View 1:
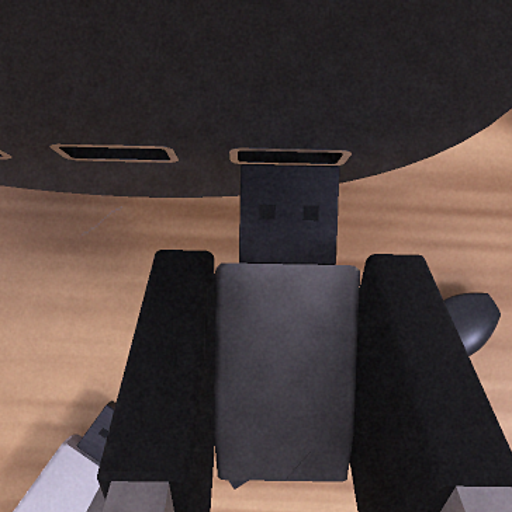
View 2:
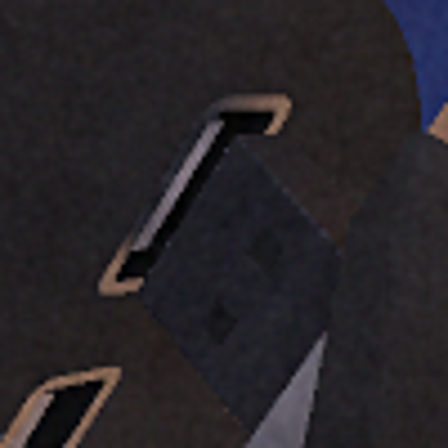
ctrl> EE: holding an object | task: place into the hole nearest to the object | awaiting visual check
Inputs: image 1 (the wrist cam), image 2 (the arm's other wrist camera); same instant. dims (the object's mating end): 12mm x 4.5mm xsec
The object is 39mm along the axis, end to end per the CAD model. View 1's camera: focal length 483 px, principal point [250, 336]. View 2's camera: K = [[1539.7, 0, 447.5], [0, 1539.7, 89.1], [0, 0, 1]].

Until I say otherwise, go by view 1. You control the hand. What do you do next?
It's lined up and straight, so slide it straight in.

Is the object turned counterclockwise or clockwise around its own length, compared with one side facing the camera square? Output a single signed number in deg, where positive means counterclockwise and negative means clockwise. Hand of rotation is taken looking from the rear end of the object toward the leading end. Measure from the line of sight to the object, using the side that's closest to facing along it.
-4.7
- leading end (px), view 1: [288, 168]
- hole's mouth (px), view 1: [289, 157]
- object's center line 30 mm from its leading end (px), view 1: [282, 404]
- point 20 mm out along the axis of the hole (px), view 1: [284, 317]
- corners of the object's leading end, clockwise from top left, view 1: [240, 163], [340, 165], [333, 174], [240, 172]
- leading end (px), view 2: [209, 212]
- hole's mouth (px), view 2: [194, 195]
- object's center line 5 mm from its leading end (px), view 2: [261, 273]
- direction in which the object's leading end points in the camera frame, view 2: [-0.64, -0.63, 0.43]
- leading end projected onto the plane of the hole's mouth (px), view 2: [194, 195]
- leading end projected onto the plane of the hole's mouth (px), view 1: [289, 157]

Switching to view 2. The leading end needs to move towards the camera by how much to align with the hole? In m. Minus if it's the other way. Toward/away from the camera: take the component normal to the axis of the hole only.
0.0000
